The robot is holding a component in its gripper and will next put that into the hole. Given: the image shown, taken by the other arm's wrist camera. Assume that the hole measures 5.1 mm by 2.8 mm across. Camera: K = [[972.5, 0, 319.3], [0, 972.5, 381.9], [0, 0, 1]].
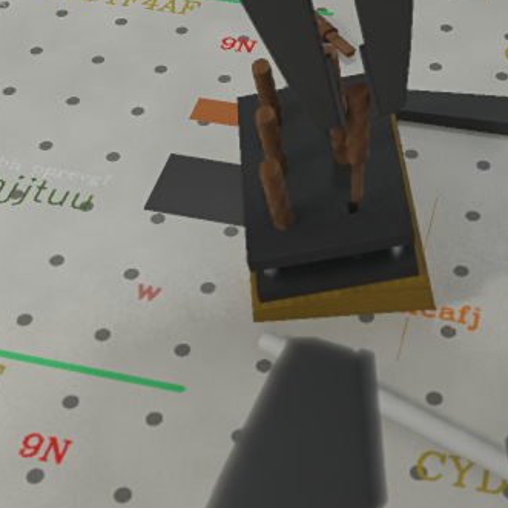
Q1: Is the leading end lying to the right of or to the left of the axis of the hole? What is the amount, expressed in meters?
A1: 0.002 m right
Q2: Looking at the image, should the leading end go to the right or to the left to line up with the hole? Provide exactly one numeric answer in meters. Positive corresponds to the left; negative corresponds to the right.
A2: 0.002
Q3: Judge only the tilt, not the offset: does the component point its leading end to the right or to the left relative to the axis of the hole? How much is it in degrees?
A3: 8° left
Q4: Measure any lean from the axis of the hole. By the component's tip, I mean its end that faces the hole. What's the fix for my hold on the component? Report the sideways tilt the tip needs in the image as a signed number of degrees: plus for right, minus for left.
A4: 8°
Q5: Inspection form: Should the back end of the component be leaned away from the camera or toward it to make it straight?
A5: The back end should be leaned 5° toward the camera.
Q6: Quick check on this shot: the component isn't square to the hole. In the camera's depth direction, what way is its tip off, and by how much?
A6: Toward the camera, 5°
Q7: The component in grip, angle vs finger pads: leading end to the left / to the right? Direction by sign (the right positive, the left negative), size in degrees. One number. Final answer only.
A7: -13
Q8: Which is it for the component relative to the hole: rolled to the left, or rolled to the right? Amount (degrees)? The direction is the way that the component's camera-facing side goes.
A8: Hard to tell from this view: probably between 46° left and 14° left. I'd look again from closer, or from another side.
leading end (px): [357, 196]
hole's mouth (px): [352, 207]
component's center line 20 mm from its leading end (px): [357, 137]
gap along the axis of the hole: 0.004 m
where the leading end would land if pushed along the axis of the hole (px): [359, 206]
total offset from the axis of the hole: 0.002 m
